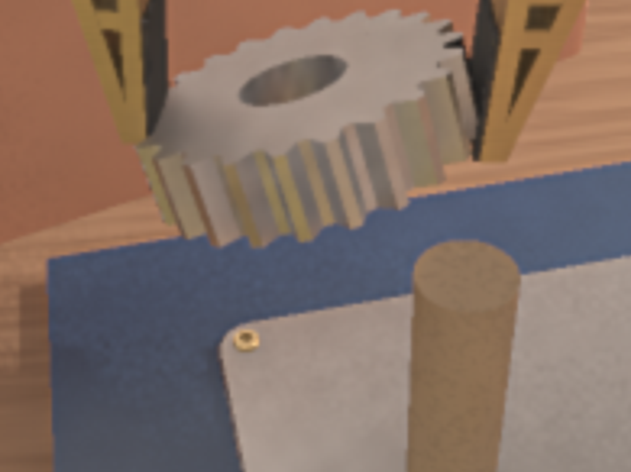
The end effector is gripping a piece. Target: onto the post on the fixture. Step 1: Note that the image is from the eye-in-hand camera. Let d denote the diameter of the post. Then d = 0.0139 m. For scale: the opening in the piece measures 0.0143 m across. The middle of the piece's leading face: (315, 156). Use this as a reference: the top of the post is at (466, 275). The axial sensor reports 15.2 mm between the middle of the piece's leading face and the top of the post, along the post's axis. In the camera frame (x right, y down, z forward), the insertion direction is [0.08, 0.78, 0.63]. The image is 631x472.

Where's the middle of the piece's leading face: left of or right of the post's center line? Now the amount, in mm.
left, 19.9 mm

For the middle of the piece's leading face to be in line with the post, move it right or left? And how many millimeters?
right, 19.9 mm

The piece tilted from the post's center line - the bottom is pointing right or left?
right

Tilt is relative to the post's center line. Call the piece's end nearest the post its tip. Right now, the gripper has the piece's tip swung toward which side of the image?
Right

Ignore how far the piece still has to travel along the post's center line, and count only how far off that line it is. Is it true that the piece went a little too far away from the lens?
Yes

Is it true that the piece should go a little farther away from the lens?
No

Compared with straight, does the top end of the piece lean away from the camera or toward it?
away

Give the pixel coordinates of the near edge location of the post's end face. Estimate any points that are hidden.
(468, 312)

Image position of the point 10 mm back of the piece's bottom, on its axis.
(294, 87)

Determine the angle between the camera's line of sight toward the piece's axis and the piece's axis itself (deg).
65°

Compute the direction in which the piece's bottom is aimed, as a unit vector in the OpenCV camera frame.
[0.30, 0.86, 0.42]

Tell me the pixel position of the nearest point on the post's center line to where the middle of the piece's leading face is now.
(473, 185)

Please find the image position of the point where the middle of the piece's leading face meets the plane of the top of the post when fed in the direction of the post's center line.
(318, 243)
